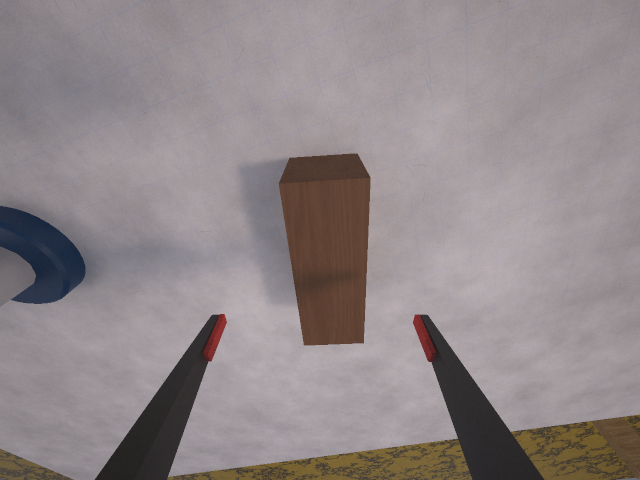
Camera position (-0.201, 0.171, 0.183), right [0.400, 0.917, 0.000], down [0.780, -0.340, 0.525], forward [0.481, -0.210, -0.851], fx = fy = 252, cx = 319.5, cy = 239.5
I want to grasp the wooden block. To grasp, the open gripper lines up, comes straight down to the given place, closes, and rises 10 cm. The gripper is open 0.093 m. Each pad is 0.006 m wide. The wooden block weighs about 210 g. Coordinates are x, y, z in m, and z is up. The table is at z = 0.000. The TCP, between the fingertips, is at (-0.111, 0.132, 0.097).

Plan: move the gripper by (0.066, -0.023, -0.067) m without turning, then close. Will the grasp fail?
No

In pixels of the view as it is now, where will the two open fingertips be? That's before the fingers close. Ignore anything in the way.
(272, 312) and (379, 312)

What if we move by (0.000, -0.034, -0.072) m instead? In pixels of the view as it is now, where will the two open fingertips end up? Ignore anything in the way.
(218, 256) and (339, 256)

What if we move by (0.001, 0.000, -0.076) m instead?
(259, 239) and (382, 239)

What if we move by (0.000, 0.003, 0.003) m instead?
(229, 320) and (421, 320)
